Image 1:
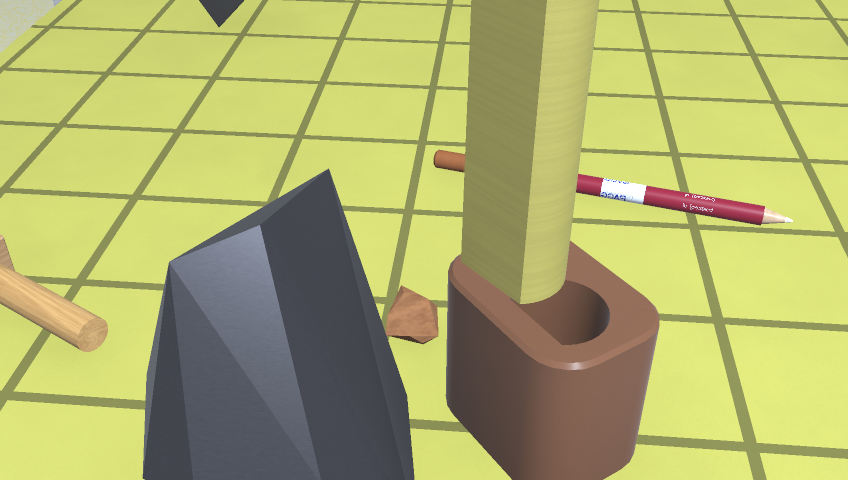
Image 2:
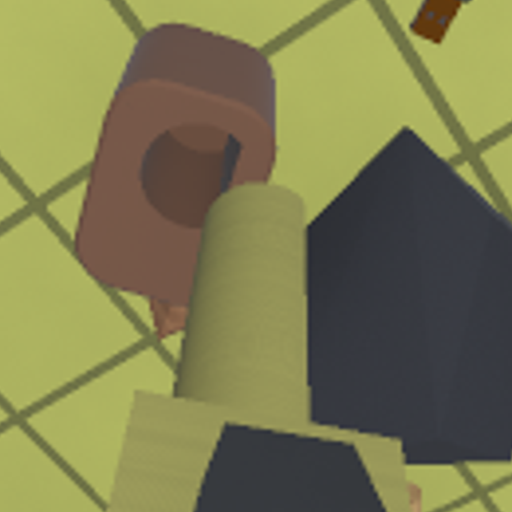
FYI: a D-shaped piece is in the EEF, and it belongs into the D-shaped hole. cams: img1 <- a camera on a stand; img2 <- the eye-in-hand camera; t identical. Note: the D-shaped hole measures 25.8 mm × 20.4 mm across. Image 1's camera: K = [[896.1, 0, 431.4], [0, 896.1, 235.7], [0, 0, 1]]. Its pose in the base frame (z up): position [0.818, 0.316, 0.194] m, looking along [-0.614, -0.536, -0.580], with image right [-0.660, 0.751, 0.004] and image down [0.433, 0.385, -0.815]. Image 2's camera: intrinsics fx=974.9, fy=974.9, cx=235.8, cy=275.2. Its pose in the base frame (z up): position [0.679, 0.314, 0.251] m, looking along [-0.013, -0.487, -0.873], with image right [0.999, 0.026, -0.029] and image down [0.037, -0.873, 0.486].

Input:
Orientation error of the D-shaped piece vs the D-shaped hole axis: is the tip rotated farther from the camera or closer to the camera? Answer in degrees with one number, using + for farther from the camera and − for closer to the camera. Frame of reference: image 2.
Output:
0
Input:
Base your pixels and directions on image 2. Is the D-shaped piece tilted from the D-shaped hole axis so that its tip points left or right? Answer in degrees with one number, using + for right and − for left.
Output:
1
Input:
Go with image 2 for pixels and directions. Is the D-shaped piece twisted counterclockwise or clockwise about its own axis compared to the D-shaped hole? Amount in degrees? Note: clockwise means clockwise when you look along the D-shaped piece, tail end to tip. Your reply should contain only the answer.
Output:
Counterclockwise, 6°
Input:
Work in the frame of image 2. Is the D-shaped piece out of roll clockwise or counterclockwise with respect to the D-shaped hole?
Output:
Counterclockwise
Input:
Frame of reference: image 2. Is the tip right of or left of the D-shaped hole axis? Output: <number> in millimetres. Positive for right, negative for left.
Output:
14.9
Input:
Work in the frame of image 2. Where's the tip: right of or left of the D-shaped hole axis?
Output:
Right
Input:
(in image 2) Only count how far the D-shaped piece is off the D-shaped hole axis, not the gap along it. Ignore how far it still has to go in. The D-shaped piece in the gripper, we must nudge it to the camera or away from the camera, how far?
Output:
To the camera, 4.0 mm.
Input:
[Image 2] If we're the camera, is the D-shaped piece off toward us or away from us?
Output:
away from us
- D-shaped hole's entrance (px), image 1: [558, 310]
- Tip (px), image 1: [512, 270]
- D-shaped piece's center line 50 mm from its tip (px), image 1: [528, 71]
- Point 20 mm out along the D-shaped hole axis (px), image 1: [565, 246]
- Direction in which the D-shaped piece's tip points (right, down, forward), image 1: [-0.01, 0.83, 0.56]
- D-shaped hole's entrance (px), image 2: [197, 177]
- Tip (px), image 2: [260, 236]
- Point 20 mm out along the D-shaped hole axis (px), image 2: [190, 215]
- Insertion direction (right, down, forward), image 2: [0.03, -0.49, 0.87]
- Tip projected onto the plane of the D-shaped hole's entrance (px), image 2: [261, 199]
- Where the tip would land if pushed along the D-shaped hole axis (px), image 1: [507, 330]
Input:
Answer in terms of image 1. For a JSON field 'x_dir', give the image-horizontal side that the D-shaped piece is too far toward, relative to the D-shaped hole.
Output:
left
